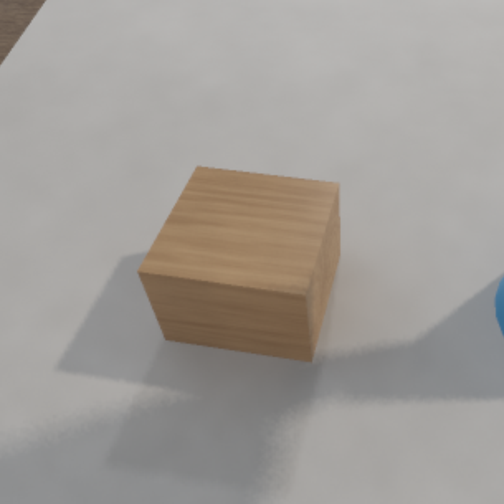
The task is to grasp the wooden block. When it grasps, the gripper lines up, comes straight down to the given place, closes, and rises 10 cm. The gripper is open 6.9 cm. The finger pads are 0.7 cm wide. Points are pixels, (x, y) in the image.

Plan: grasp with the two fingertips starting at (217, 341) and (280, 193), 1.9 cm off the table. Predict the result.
It's held firmly, and lifts cleanly.
